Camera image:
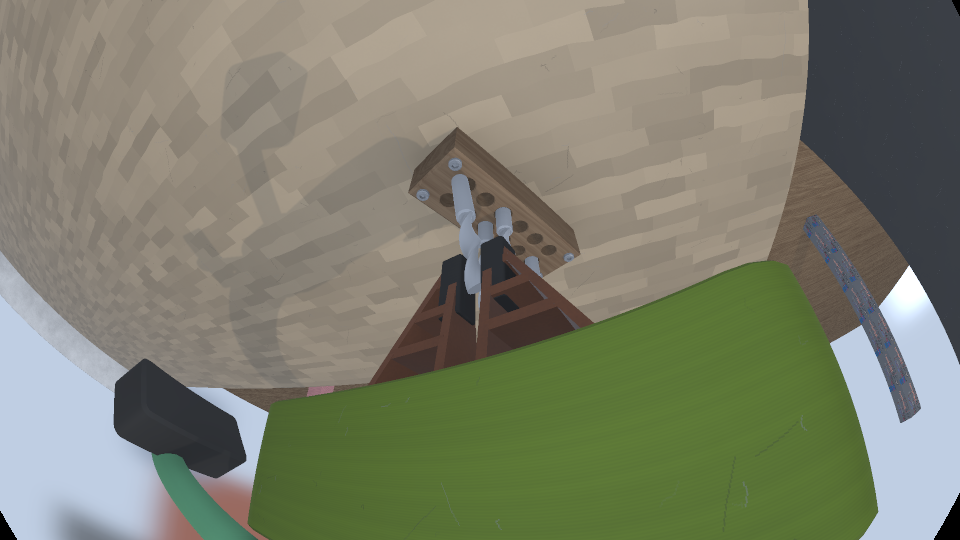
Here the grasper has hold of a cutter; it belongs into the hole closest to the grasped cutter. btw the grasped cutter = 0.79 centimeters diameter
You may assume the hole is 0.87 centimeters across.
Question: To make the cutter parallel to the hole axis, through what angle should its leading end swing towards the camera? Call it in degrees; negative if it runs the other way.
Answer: 5
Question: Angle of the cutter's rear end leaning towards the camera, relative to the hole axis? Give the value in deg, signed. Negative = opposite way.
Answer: 5
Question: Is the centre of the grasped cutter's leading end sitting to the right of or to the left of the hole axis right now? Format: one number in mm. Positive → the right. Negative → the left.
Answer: -3.3
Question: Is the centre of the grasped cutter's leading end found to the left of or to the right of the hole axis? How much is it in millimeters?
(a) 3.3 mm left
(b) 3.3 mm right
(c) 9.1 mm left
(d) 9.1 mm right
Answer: a
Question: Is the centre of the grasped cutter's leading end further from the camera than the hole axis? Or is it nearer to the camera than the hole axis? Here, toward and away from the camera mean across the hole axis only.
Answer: Nearer
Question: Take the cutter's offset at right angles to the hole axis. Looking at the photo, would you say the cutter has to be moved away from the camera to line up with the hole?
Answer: Yes
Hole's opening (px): [466, 185]
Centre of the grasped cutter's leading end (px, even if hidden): [459, 180]
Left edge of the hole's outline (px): [457, 185]
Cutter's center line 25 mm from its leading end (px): [464, 210]
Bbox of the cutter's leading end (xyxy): [452, 174, 466, 186]
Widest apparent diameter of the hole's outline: 18 px
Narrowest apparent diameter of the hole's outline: 15 px
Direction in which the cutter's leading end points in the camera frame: [-0.12, -0.67, 0.74]
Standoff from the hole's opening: 0.6 mm
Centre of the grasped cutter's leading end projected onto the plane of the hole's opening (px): [459, 179]
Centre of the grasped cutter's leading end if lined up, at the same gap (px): [466, 186]
